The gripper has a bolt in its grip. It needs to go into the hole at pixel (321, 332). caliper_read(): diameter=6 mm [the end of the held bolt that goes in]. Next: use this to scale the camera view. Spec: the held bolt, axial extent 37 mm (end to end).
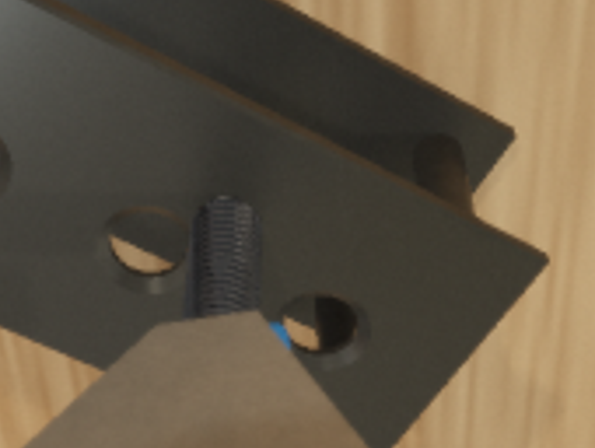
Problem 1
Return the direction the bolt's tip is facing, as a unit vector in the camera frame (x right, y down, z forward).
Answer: [0.03, -0.67, 0.75]

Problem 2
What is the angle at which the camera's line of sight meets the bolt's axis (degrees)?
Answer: 32

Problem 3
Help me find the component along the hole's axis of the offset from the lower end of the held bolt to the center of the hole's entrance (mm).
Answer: 0.1

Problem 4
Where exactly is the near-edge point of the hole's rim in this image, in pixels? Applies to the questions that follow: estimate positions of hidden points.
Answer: (322, 301)

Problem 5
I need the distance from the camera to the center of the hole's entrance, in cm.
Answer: 11.9 cm

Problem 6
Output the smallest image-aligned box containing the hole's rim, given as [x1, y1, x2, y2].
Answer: [284, 301, 358, 361]

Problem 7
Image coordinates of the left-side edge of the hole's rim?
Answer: (284, 331)

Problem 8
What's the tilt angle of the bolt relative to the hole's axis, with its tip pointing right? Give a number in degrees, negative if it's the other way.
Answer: 0

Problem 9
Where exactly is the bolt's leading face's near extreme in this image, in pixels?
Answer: (226, 195)

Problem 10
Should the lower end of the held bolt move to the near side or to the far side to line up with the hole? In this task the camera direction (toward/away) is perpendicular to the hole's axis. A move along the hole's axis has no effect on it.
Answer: far side

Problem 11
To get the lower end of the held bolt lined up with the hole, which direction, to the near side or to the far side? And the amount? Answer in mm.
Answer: 11.0 mm to the far side

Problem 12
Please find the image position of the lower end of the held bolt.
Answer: (226, 226)

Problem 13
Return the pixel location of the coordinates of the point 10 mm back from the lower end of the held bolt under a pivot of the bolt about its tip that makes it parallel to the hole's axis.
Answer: (222, 294)

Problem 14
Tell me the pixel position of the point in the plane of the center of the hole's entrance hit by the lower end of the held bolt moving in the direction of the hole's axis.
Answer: (226, 225)
